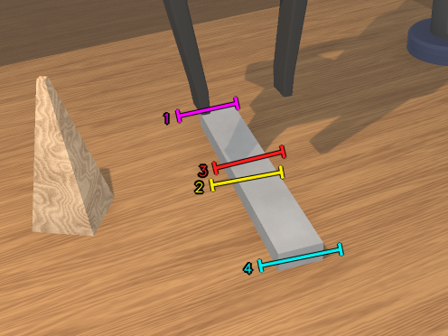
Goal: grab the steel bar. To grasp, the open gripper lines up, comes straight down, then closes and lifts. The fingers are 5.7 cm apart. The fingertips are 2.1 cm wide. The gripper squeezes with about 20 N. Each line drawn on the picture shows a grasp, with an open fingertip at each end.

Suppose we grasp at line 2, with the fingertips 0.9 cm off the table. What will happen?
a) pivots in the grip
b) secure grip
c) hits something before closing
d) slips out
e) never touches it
b
